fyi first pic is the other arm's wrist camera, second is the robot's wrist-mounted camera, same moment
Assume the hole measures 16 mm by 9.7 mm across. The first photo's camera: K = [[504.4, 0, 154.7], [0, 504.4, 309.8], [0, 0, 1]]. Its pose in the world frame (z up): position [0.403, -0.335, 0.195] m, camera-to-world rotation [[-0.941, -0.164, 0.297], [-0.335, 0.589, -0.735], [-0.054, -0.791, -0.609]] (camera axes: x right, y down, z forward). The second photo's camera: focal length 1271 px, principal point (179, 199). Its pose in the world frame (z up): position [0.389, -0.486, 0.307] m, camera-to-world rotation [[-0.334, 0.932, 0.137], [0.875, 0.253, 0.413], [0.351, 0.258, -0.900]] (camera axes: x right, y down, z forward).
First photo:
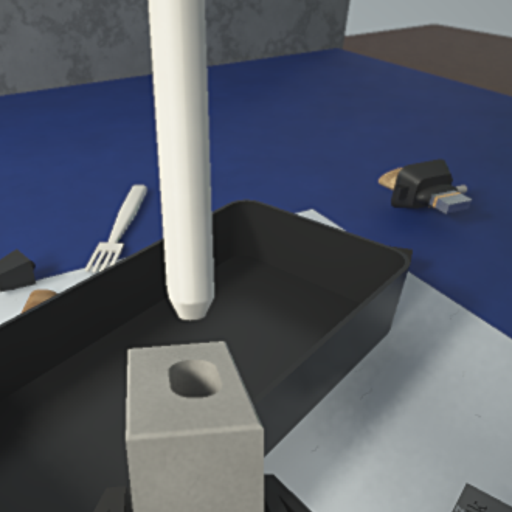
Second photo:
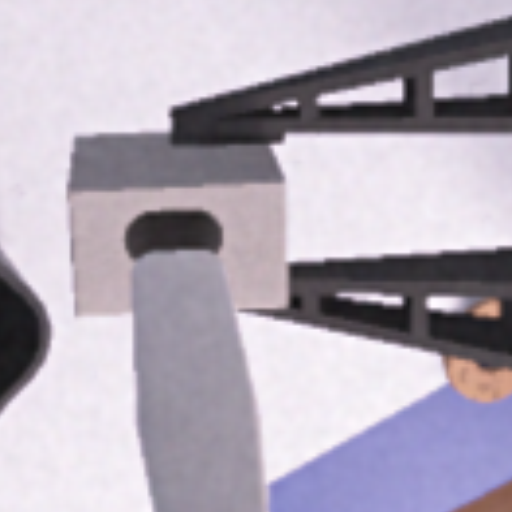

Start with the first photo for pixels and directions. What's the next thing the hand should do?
It's lined up and straight, so slide it straight in.
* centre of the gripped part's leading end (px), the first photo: (190, 311)
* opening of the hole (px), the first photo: (194, 377)
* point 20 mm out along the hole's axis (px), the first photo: (189, 277)
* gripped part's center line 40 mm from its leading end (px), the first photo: (179, 73)
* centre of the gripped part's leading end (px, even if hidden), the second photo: (177, 266)
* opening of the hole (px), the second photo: (173, 238)
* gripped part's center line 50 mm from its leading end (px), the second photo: (198, 417)
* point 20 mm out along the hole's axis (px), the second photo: (179, 282)
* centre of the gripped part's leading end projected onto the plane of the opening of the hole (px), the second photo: (173, 238)
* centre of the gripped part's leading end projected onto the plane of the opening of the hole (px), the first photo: (194, 377)
